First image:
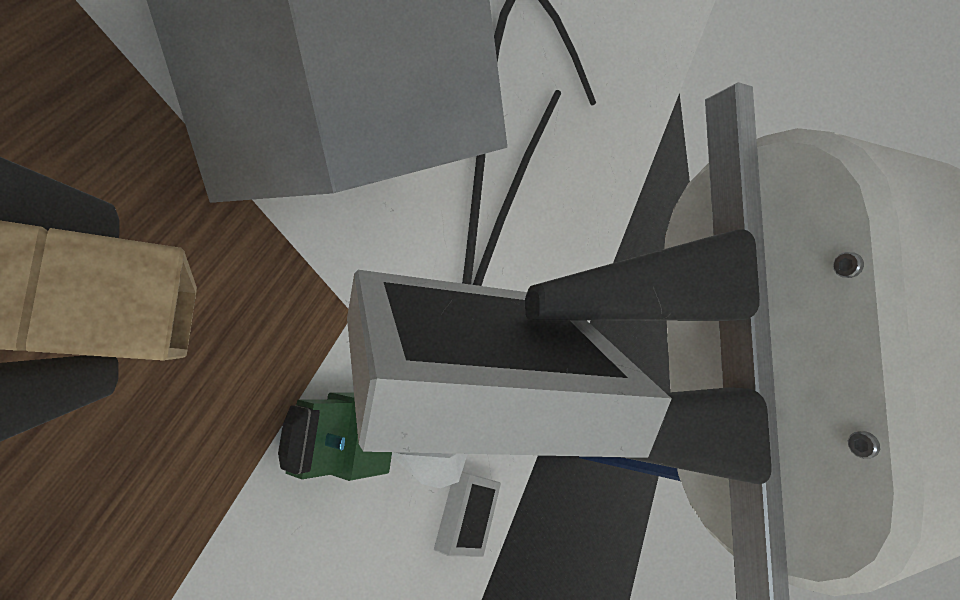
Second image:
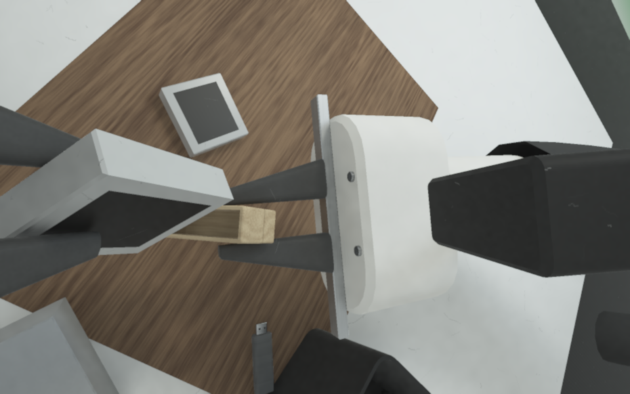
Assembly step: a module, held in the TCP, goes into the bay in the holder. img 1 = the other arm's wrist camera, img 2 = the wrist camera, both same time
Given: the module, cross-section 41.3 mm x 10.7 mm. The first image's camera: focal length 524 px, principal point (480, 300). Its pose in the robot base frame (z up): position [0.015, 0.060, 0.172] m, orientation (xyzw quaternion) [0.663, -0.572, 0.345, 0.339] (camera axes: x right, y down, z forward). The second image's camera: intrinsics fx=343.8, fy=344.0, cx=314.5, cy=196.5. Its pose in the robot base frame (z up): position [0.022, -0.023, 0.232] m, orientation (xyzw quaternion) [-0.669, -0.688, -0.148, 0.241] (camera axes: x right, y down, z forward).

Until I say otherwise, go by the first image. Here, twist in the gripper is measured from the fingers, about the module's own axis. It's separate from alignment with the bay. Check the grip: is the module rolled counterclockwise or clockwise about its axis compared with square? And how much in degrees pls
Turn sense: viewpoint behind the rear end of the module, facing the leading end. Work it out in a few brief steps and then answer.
Across its leading end, its midline runs from (351, 367) to (360, 315)
Square in the fingers, that would run from (352, 371) to (359, 312)
So it's rolled about 27° counterclockwise
=> 27° counterclockwise

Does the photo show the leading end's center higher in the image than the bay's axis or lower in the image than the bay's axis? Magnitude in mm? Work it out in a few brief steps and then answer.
Leading end at (355, 342), bay at (185, 314)
Gap along the axis ≈ 25.1 mm
Pushed straight in, it lands at (176, 325)
Its miss has a component of 11.5 px down in the image
Scale that way ≈ 6.58 px/mm
Offset = 11.5 / 6.58 = 1.7 mm
=> 1.7 mm lower

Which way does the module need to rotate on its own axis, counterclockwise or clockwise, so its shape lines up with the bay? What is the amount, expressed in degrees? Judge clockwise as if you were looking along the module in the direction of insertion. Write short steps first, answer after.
Across its leading end, its midline runs from (351, 367) to (360, 315)
Matched to the bay, that would run from (352, 371) to (359, 312)
So it's rolled about 28° counterclockwise
=> 28° clockwise

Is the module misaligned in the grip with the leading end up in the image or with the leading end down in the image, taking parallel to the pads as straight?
Up

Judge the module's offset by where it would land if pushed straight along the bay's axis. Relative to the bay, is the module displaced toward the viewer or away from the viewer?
Toward the viewer

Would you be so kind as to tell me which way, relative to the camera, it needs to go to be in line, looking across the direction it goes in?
Away from the camera

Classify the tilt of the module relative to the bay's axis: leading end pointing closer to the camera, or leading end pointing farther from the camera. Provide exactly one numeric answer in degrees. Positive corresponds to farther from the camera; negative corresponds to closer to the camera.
7
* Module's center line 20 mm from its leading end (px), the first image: (473, 352)
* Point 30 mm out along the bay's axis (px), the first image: (363, 332)
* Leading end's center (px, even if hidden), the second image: (179, 212)
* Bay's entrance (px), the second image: (198, 222)
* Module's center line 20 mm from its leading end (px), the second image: (129, 207)
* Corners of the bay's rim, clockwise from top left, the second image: (164, 207), (240, 209), (237, 239), (162, 233)
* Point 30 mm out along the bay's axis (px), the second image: (133, 217)
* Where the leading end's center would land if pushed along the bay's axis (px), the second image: (229, 217)
